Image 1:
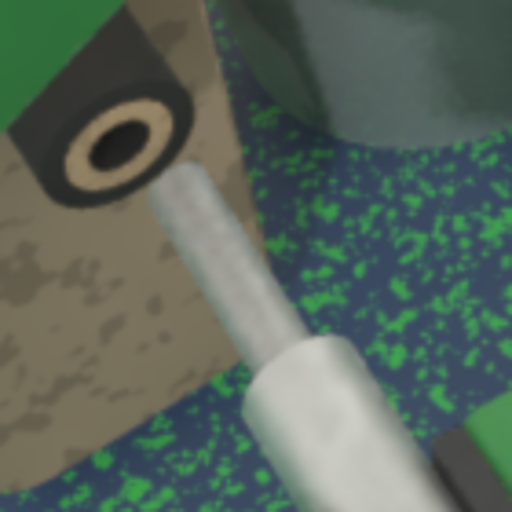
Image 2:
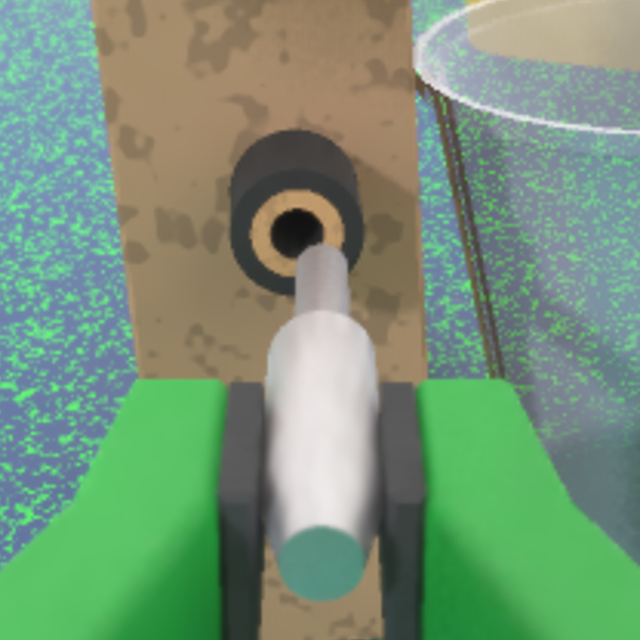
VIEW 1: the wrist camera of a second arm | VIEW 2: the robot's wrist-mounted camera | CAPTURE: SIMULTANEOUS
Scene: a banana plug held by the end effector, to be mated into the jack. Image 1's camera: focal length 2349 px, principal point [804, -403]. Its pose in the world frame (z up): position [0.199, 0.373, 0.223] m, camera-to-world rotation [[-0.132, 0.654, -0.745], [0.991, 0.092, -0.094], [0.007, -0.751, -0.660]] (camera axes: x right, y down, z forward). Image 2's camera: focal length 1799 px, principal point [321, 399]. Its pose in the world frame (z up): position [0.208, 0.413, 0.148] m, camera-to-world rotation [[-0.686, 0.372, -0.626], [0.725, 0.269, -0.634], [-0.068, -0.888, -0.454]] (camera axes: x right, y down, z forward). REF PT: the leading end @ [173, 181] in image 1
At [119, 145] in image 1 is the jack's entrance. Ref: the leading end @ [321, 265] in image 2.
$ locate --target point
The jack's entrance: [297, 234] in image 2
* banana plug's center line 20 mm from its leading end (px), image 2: [321, 373]
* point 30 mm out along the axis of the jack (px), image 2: [309, 409]
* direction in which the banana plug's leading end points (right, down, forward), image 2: [0.00, -0.43, 0.91]
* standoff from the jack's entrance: 4 mm
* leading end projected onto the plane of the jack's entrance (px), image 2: [320, 247]
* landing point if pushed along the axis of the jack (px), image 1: [147, 143]
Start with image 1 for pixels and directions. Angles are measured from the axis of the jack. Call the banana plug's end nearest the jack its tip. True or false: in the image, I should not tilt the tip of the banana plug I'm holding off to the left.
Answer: False
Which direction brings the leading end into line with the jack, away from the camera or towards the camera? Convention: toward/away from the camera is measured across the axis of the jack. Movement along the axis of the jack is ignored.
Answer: towards
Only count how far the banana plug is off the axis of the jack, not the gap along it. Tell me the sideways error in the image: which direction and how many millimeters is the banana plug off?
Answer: Right, 1 mm
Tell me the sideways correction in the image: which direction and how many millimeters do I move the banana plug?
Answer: Left, 1 mm
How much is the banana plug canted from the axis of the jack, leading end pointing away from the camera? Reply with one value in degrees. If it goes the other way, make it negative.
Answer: +2
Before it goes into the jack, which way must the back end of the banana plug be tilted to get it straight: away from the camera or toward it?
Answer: The back end must be tilted 2° away from the camera.
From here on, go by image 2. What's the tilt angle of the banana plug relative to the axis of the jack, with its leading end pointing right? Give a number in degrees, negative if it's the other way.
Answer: +2
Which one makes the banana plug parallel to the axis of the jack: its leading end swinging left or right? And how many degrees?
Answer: 2° left
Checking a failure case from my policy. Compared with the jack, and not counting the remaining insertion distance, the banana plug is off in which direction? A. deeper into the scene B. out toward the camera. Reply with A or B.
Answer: A
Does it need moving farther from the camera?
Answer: No.
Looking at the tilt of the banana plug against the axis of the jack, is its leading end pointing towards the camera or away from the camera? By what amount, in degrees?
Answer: 2° away
